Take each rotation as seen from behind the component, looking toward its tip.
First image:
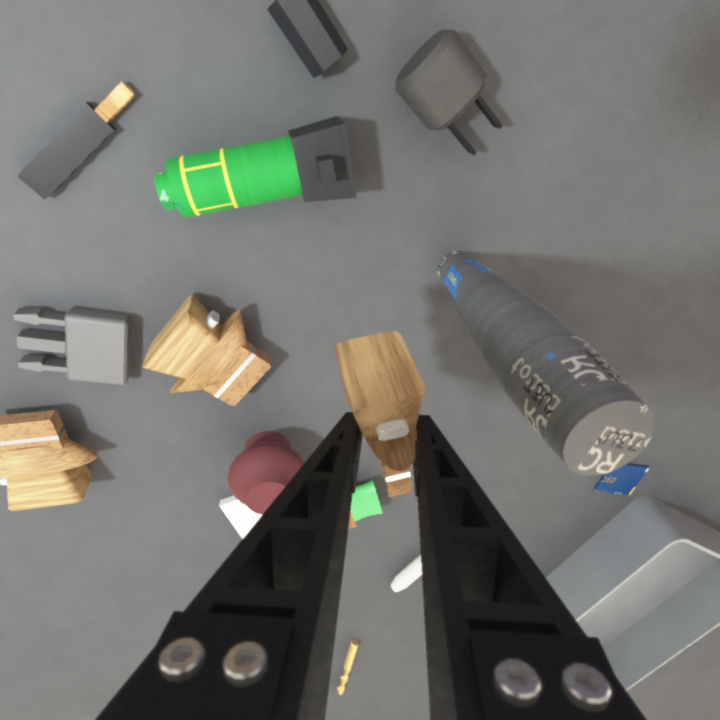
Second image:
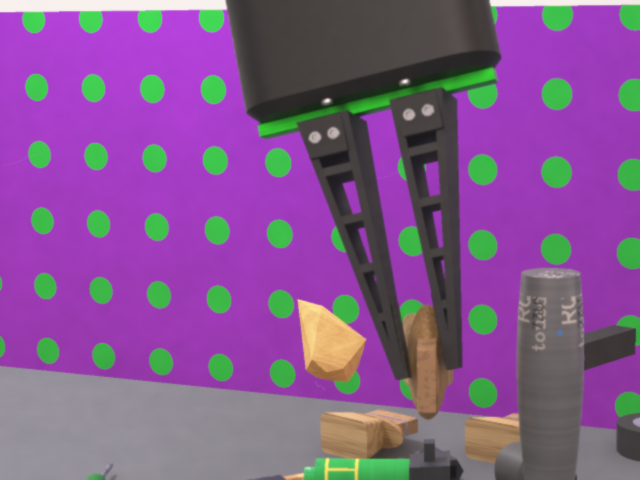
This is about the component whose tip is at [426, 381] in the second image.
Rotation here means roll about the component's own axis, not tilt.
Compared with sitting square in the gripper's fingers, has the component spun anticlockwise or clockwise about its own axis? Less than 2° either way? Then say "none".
Anticlockwise
